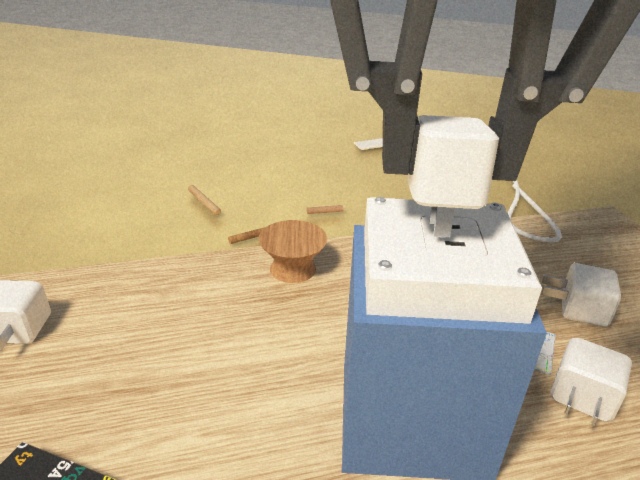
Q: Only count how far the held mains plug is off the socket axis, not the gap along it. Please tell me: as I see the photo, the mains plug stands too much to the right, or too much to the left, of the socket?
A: Too much to the left

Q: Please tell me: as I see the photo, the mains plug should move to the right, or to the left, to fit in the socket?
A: To the right

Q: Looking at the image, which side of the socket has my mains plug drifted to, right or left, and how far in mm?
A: Left, 5.6 mm

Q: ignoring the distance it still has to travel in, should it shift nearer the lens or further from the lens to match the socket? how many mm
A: further from the lens, 2.2 mm

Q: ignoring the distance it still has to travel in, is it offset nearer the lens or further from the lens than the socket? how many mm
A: nearer the lens, 2.2 mm

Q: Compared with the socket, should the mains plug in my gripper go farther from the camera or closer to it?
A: It should go farther from the camera.

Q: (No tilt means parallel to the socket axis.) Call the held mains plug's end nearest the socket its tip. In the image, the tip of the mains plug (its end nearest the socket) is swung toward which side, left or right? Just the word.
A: right

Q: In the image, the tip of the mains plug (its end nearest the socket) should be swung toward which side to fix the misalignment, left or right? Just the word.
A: left

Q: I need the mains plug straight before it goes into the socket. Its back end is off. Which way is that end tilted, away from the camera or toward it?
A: Away from the camera.

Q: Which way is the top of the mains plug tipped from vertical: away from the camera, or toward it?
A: away

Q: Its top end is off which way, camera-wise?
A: Away from the camera.
